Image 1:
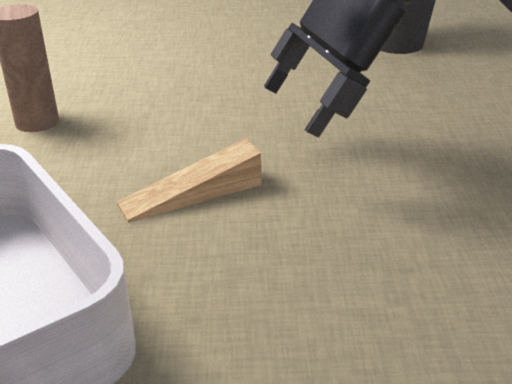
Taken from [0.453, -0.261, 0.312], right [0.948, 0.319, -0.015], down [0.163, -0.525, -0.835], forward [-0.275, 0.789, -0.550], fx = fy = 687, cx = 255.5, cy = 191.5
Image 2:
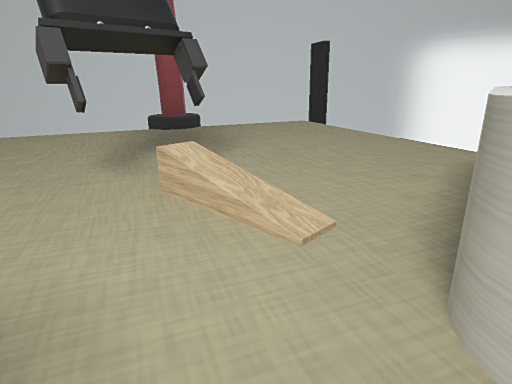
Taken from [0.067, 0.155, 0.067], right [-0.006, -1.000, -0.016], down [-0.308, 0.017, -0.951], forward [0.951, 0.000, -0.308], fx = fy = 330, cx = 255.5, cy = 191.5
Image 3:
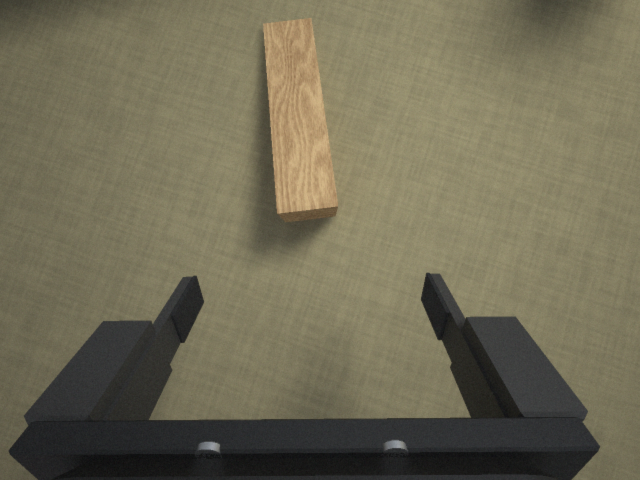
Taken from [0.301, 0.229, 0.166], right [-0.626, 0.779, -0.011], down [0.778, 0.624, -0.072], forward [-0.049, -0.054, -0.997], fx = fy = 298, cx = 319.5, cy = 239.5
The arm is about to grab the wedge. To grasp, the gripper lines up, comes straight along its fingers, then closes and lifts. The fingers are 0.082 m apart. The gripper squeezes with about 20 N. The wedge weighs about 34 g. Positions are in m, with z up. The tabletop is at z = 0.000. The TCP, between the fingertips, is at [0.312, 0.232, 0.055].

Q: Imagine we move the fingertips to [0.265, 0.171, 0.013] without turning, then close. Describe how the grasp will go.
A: It's held firmly, and lifts cleanly.

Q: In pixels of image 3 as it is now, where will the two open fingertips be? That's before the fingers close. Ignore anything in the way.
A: [203, 140] and [358, 137]

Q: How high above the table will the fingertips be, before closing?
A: 0.013 m
